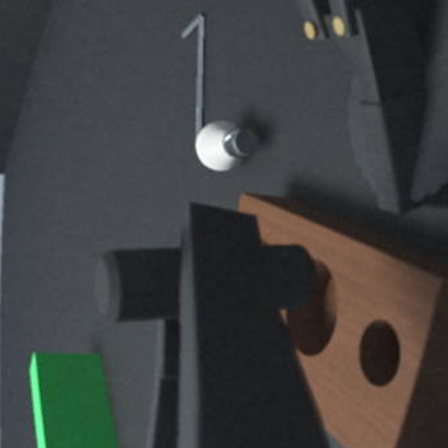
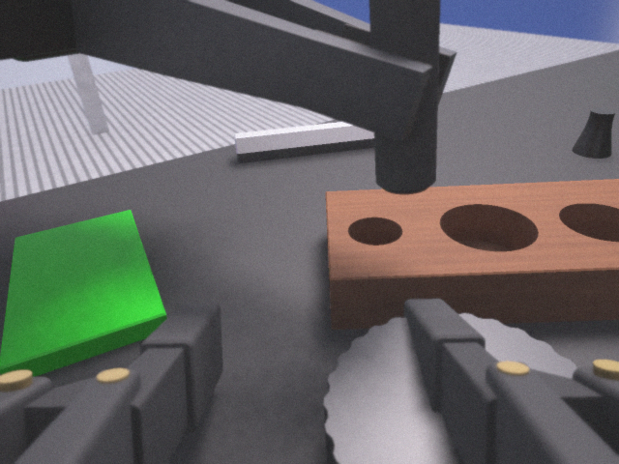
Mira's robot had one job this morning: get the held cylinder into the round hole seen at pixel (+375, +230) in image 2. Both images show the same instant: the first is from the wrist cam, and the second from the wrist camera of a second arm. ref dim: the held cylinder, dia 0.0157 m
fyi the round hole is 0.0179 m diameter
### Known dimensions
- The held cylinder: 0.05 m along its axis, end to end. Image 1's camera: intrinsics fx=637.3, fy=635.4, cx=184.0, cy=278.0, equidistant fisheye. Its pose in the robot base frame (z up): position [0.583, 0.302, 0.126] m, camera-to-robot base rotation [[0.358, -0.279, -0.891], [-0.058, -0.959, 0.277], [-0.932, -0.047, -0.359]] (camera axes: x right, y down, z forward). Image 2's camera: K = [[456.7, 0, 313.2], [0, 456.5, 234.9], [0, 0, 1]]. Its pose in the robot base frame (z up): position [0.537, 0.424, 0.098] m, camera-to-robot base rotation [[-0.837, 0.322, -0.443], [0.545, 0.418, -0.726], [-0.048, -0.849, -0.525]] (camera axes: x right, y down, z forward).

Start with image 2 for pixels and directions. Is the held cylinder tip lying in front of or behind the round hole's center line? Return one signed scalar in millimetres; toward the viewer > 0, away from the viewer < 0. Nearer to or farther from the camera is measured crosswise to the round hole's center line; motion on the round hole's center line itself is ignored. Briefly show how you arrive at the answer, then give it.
Image 2: tip at (405, 186), round hole at (375, 230)
Image 1: tip at (303, 275), round hole at (378, 353)
Let g be the gap along the axis, d the offset away from image 2's camera, and s the offset to the right in image 2
s ≈ 8.3 mm
In image 2 it looks 12.1 mm out along the axis: 0.86 g + 0.52 d - 0.02 s = 12.1
In image 1 it looks -19.0 mm across the axis (down is positive): 0.84 d - 0.53 s = -19.0
Solving: g = 24.8 mm, d = -17.4 mm
Answer: 17.4
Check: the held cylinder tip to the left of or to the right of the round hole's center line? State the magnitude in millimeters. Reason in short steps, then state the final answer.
Tip at (405, 186), round hole at (375, 230)
Gap along the axis ≈ 24.7 mm
Pushed straight in, it lands at (400, 261)
Its miss has a component of 26.9 px to the right
Scale that way ≈ 3.24 px/mm
Offset = 26.9 / 3.24 = 8.3 mm
Answer: Right, 8.3 mm
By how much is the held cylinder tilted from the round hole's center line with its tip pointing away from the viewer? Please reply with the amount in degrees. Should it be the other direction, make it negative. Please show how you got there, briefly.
Tip at (405, 186)
30 mm back along its center line: (404, 67)
If it were straight, that would be at (412, 68)
The difference has a component of 2.2 px away from the viewer
At about 0.94 px/mm, that's 2.2 / 0.94 = 2.3 mm
Its back end leans asin(2.3 / 30) = 4° that way, so its tip points toward the viewer
Answer: -4
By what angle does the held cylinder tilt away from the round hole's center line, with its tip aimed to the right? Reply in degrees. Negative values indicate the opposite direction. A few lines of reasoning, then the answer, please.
Tip at (405, 186)
30 mm back along its center line: (404, 67)
If it were straight, that would be at (412, 68)
The difference has a component of 8.0 px to the left
At about 4.35 px/mm, that's 8.0 / 4.35 = 1.8 mm
Its back end leans asin(1.8 / 30) = 3° that way, so its tip points to the right
Answer: 3
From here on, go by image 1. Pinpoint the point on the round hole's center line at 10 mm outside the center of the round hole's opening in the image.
(348, 353)
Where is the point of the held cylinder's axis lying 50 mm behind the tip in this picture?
(101, 286)
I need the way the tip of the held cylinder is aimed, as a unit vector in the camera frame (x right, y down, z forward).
[0.92, -0.05, 0.38]
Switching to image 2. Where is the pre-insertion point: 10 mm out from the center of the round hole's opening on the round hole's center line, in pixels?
(375, 203)
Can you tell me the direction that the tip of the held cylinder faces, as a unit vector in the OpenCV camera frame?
[0.10, 0.89, 0.45]
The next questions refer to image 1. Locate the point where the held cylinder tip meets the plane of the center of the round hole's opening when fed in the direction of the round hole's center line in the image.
(382, 280)
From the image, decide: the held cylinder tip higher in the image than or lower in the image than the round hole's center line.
Higher
